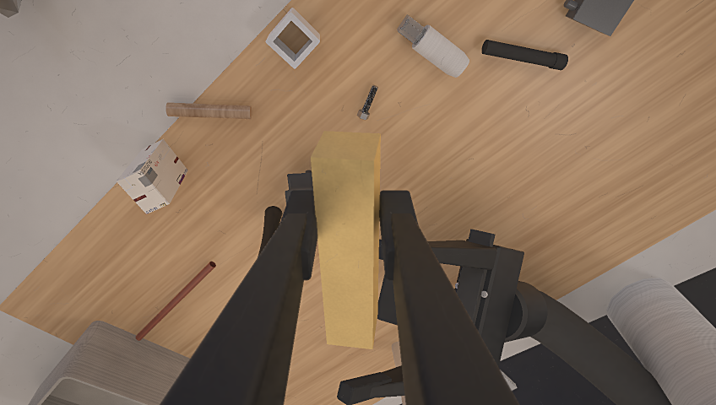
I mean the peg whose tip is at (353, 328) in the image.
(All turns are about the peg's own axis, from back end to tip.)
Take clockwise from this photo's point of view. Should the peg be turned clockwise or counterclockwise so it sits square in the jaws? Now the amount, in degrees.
counterclockwise, 8 degrees
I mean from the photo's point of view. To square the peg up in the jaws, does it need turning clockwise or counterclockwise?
counterclockwise
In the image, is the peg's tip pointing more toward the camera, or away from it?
away
